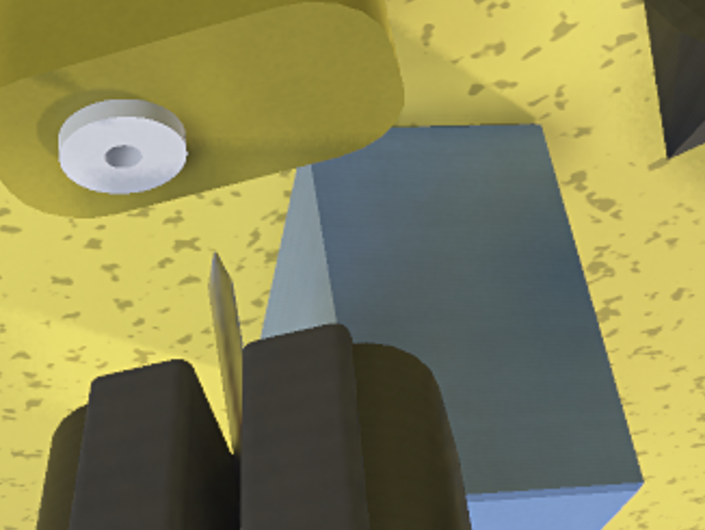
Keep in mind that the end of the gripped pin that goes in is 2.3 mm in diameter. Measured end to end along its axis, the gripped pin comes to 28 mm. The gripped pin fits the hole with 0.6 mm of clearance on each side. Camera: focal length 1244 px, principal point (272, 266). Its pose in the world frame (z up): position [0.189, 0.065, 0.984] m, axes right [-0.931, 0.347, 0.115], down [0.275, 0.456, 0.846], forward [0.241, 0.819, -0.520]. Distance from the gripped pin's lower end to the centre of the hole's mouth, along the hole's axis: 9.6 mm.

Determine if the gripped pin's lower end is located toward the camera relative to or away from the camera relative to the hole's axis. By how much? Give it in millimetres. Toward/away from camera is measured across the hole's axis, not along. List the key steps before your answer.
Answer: Tip at (215, 252), hole at (123, 156)
Gap along the axis ≈ 9.6 mm
Pushed straight in, it lands at (206, 168)
Its miss has a component of 18.2 px away from the camera
Scale that way ≈ 6.35 px/mm
Offset = 18.2 / 6.35 = 2.9 mm
=> 2.9 mm away

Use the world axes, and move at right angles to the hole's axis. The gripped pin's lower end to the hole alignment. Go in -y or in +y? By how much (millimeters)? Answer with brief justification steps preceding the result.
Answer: Move right ≈ -7.7 mm, along [-0.93, 0.37, 0.00]
Move away from the camera ≈ -2.9 mm, along [0.37, 0.93, 0.00]
y: -7.7 × 0.37 + -2.9 × 0.93 = -5.5 mm
=> 5.5 mm -y

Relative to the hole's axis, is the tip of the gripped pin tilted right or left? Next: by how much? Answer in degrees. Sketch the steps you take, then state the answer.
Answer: Tip at (215, 252)
10 mm back along its center line: (230, 348)
If it were straight, that would be at (225, 349)
The difference has a component of 4.5 px right
At about 11.46 px/mm, that's 4.5 / 11.46 = 0.4 mm
Its rear end leans asin(0.4 / 10) = 2° that way, so its tip points left
=> 2 degrees left

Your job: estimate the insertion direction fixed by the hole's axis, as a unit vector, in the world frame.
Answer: [0.00, 0.00, -1.00]

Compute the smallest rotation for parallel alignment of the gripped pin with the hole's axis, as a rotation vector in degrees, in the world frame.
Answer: [0, 2, 0]
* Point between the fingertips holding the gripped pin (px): (256, 449)
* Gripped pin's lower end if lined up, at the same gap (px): (129, 242)
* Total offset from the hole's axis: 8.2 mm
